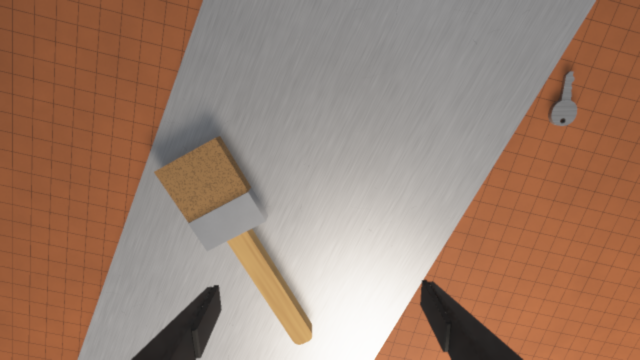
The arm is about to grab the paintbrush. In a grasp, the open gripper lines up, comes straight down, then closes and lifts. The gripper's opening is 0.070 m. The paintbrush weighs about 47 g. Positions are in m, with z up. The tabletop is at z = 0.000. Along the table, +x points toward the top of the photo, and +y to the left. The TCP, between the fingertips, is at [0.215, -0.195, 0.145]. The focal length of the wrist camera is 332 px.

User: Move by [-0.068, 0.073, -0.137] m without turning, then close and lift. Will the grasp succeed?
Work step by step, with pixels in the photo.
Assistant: Open fingertips: [182, 269] and [270, 267]
Their height above the table: 0.008 m
Way in: a finger hits the paintbrush at [272, 270].
Answer: No
